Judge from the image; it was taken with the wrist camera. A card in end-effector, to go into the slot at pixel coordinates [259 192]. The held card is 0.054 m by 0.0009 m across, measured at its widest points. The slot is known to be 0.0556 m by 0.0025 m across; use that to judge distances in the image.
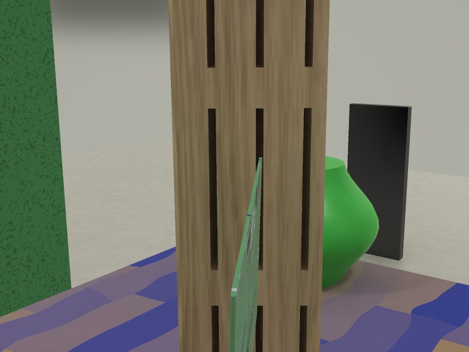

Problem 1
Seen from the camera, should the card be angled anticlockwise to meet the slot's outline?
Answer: Yes
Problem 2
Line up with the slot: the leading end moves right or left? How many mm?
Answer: right, 1.8 mm
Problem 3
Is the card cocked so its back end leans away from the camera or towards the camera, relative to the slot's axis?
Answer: away
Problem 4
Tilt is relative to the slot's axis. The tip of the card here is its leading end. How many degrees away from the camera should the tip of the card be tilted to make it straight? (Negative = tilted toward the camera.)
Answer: 4°
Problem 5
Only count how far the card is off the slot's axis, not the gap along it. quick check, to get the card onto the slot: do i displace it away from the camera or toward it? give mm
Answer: toward the camera, 12.7 mm
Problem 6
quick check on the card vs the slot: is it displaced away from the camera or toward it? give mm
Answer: away from the camera, 12.7 mm
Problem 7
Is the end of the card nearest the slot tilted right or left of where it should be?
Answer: right
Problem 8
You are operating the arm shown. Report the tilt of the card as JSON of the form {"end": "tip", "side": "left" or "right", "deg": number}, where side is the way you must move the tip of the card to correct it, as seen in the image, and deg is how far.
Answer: {"end": "tip", "side": "left", "deg": 5}
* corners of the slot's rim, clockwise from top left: (255, 108), (263, 108), (263, 270), (255, 270)
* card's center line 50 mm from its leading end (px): (246, 322)
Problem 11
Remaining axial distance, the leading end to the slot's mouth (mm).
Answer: Hard to tell from nearly end-on: roughly 0 to 19 mm. A look from the side would settle it.
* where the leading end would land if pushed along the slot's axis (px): (257, 228)
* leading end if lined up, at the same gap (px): (260, 199)
